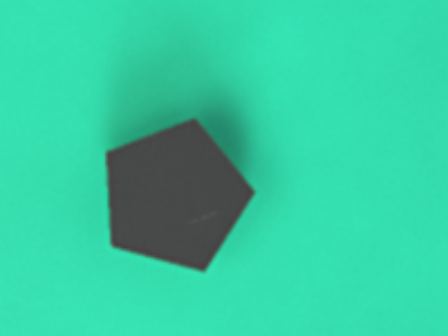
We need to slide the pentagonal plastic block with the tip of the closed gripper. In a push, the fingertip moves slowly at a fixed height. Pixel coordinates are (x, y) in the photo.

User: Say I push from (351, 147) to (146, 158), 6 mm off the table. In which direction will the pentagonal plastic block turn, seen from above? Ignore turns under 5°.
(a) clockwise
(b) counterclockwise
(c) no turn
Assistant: b

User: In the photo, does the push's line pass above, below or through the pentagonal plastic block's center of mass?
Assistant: Above it

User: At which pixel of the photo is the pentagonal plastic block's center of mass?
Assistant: (172, 195)

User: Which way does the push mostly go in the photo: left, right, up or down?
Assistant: left
